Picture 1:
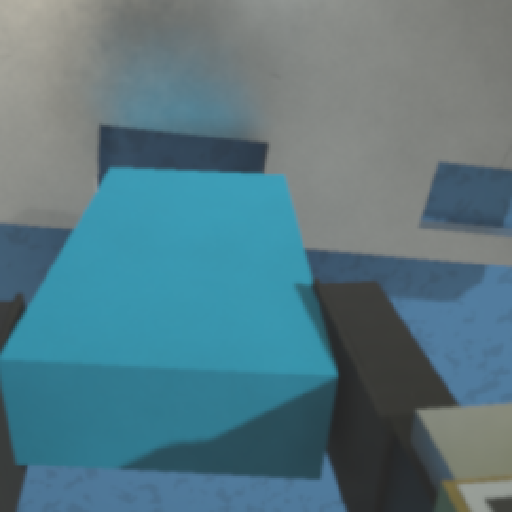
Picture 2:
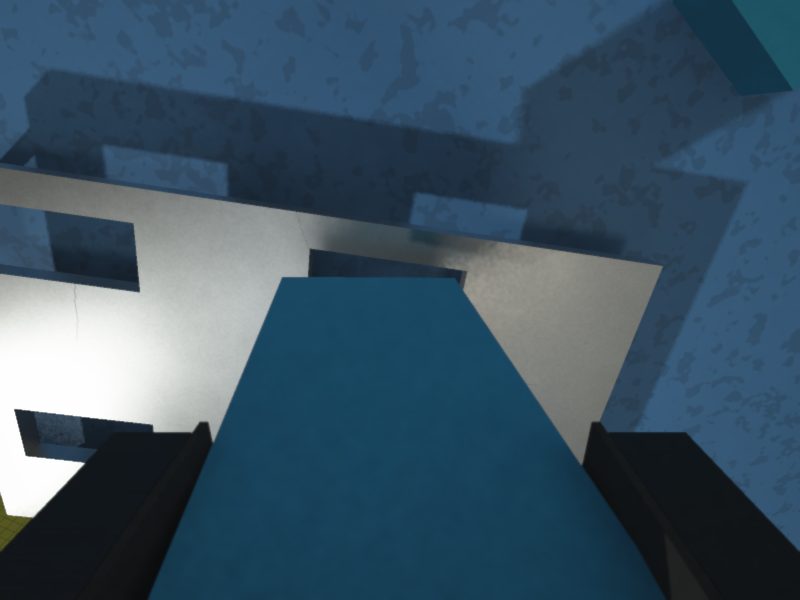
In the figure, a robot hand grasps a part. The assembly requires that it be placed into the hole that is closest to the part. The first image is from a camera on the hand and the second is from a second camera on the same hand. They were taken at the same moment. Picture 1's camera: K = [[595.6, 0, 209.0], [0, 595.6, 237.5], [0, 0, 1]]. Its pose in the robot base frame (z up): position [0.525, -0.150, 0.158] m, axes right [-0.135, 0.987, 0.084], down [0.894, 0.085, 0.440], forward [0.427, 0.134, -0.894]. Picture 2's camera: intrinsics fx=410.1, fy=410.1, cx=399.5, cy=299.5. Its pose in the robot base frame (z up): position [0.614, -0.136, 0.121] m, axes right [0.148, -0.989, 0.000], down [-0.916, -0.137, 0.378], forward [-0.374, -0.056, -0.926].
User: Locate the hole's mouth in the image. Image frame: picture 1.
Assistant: [181, 170]

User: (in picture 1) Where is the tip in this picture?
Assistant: [196, 204]

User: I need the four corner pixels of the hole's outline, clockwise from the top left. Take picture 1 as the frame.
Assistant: [98, 124], [269, 142], [256, 213], [94, 198]

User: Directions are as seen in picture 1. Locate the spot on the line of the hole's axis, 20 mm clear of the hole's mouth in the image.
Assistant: [185, 202]

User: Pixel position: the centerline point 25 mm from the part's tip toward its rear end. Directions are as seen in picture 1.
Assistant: [189, 254]

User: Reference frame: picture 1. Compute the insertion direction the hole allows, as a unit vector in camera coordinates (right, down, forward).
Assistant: [-0.08, -0.44, 0.89]

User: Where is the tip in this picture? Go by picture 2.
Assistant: [370, 309]

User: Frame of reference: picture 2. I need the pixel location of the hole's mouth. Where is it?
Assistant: [384, 293]

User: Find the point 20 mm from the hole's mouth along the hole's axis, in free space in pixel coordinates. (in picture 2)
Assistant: [381, 326]

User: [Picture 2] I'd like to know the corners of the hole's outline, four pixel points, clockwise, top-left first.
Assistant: [309, 248], [467, 271], [453, 334], [305, 314]

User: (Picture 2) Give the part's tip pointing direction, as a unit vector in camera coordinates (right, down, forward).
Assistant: [-0.12, -0.40, 0.91]

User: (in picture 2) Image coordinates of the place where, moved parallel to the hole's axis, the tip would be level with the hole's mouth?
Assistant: [374, 285]

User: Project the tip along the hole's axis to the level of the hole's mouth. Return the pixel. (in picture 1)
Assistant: [192, 179]

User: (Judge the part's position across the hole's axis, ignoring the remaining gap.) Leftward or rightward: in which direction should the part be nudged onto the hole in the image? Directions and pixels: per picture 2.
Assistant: Rightward

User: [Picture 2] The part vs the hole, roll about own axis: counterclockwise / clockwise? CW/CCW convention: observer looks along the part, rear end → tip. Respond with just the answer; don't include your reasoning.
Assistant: counterclockwise

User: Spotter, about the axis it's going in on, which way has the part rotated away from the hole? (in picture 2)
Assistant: Counterclockwise

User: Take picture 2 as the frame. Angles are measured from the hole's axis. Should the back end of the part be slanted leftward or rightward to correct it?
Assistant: It should be slanted leftward.

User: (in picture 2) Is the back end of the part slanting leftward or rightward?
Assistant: It slants rightward.

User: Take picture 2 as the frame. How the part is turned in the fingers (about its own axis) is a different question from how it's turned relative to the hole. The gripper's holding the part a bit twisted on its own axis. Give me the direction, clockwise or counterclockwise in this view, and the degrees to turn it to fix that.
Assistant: Counterclockwise, 3°

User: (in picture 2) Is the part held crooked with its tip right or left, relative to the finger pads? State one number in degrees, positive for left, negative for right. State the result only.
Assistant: 7

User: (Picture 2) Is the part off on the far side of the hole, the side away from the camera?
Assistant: No

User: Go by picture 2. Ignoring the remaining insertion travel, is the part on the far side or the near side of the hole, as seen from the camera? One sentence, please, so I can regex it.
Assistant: It is on the near side.

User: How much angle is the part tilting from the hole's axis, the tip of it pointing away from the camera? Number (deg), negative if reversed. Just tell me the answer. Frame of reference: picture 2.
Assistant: -1
